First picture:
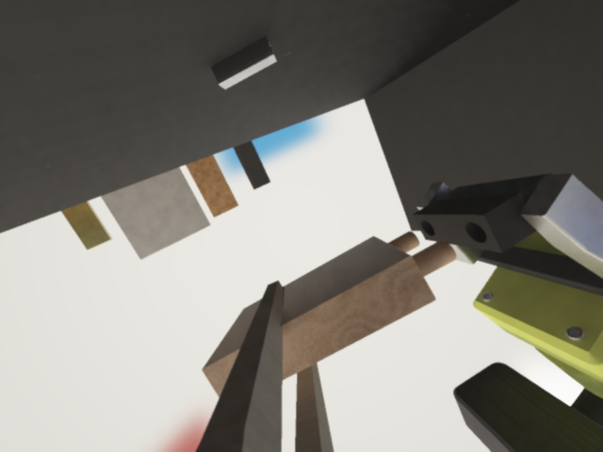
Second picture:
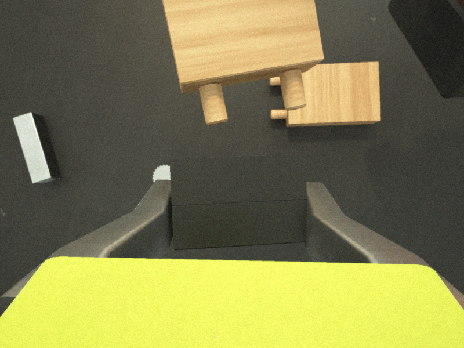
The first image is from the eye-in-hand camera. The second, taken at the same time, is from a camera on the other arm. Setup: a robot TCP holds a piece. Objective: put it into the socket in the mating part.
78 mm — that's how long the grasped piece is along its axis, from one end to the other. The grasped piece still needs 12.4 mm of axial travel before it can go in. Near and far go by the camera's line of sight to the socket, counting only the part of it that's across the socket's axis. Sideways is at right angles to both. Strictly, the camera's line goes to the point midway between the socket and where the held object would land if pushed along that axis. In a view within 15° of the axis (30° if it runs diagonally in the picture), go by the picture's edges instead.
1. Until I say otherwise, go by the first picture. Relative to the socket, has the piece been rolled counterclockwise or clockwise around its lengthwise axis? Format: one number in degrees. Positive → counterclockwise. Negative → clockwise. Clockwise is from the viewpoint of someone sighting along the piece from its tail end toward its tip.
3.2

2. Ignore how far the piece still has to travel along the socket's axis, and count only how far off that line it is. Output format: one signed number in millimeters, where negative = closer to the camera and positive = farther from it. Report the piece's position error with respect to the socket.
-7.7

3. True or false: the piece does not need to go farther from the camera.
False

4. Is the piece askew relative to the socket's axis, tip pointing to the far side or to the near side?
Near side

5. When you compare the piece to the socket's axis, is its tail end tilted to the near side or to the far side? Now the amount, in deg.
Far side, 9.1 degrees

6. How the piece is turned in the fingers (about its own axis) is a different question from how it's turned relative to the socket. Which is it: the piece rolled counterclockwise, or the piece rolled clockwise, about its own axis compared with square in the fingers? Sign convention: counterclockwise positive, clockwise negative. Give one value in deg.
17.2
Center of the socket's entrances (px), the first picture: [448, 230]
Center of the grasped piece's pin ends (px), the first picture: [429, 242]
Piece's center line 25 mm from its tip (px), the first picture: [364, 278]
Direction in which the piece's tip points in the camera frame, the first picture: [0.86, -0.50, -0.09]
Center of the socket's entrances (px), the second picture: [236, 156]
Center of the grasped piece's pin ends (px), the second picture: [257, 116]
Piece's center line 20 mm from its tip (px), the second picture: [245, 51]
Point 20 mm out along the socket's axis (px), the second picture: [234, 89]
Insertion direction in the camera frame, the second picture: [0.03, 1.00, 0.06]
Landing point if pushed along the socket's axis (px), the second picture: [258, 155]
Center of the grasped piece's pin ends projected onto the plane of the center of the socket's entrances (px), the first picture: [459, 224]

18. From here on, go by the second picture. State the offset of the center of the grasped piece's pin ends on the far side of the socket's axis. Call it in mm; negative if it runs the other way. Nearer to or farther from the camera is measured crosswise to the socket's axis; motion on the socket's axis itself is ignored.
3.7

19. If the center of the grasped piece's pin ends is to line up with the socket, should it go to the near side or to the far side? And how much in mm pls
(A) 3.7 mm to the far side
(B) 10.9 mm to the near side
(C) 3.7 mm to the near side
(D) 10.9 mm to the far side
C

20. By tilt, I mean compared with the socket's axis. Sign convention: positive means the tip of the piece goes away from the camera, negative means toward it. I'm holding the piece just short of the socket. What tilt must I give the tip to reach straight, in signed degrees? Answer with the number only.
-2.3
